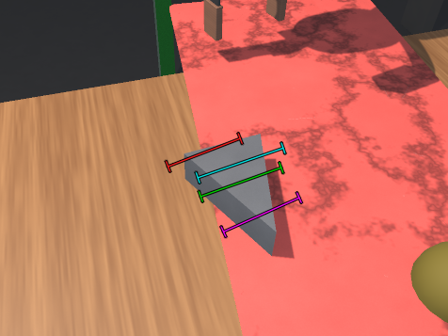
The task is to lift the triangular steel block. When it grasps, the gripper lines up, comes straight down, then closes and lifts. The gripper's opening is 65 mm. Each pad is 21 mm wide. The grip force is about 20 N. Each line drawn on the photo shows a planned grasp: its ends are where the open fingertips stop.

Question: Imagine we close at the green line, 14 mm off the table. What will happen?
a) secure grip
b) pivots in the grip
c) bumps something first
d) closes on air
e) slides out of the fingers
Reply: a
